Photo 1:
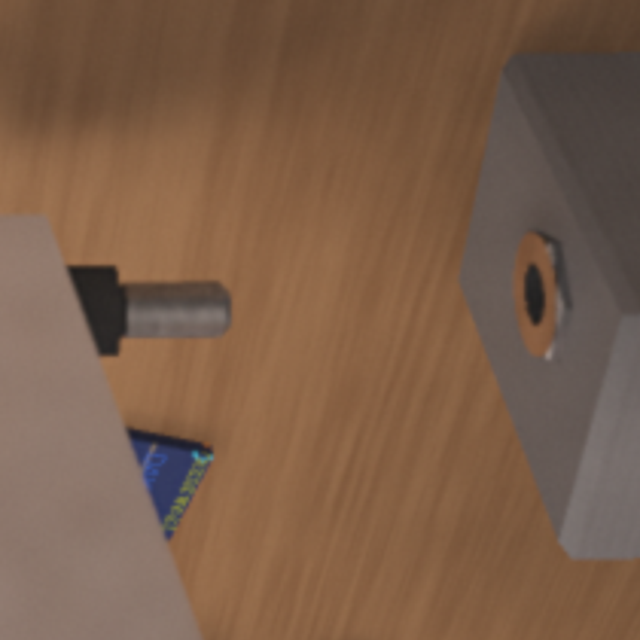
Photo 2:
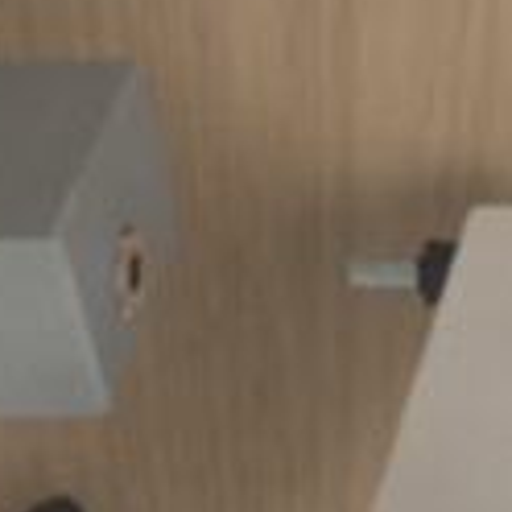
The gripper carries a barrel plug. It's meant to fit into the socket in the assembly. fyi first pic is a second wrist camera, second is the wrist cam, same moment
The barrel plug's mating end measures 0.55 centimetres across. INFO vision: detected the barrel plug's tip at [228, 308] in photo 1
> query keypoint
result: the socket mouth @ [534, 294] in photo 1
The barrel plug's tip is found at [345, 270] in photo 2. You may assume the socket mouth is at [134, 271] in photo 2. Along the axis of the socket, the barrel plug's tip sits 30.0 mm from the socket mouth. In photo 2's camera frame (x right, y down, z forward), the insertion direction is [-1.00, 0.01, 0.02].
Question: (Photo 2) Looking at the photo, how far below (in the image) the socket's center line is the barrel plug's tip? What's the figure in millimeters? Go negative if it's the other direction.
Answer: 0
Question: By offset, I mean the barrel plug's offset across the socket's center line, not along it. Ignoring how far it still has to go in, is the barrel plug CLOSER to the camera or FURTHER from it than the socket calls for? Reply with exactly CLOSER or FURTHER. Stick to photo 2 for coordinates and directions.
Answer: CLOSER
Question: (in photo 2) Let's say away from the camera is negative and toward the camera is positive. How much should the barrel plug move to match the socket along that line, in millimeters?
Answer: -1 mm
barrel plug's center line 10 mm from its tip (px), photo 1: [126, 310]
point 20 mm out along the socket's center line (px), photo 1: [329, 297]
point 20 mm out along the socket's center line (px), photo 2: [275, 270]
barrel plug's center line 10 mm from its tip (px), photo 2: [417, 272]
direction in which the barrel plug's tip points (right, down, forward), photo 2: [-1.00, -0.02, 0.02]
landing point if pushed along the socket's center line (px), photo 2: [131, 271]
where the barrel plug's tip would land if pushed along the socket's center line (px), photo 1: [535, 304]
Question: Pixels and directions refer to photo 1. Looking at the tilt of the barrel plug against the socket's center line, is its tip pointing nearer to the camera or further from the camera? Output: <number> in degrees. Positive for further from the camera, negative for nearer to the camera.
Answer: +1
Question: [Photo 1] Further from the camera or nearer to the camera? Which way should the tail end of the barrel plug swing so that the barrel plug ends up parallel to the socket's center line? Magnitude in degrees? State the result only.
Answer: further, 1 deg
